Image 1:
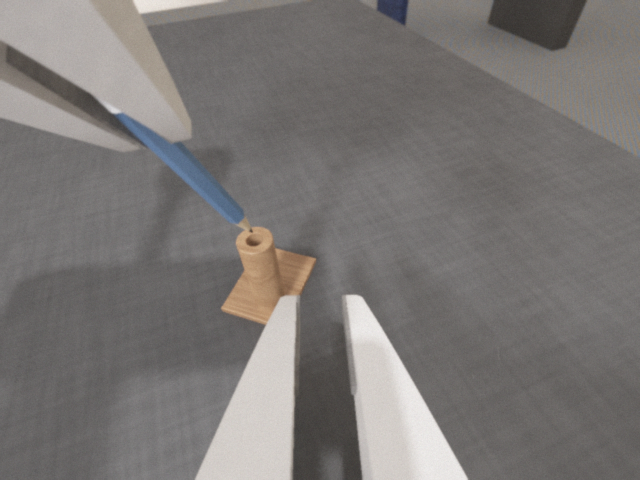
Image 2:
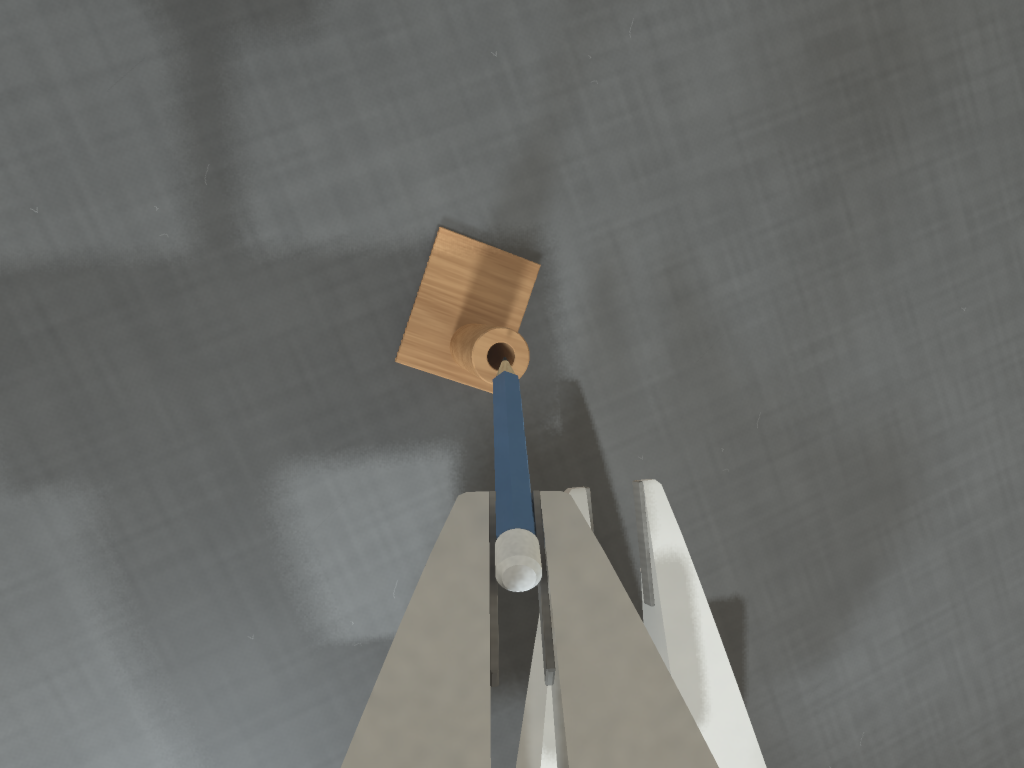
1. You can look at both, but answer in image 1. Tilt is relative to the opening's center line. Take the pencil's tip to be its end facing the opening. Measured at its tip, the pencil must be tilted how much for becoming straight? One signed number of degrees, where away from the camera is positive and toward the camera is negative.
-16°

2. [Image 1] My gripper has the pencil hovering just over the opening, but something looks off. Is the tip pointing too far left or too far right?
Too far right.

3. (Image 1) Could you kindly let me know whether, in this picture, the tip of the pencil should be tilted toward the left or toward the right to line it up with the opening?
The tip should be tilted toward the left.

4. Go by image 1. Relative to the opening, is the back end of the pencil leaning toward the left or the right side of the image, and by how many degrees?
Toward the left side, 15 degrees
